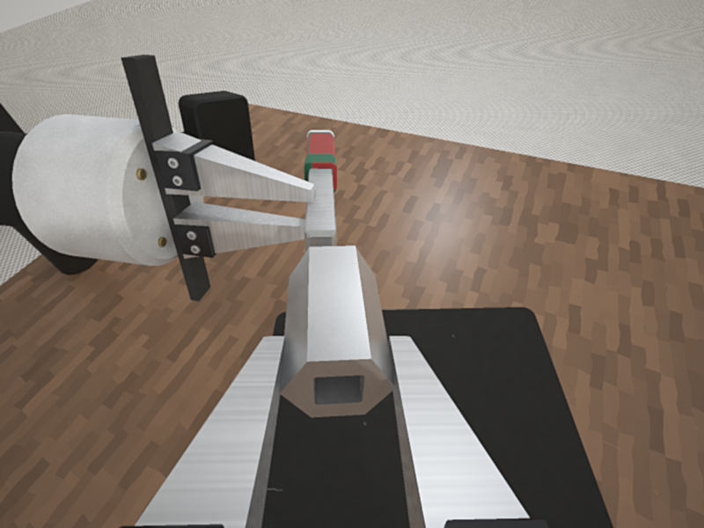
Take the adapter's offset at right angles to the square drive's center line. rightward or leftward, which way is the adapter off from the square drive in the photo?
rightward
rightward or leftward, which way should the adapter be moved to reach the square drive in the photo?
leftward
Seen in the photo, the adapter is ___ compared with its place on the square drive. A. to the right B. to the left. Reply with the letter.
A
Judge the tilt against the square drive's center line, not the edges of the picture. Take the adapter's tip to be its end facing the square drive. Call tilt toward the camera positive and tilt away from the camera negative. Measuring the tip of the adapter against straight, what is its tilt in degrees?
+5°
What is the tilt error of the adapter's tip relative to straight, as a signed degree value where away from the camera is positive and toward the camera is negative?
-5°
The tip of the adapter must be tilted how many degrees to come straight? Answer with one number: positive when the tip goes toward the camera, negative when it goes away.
-5°
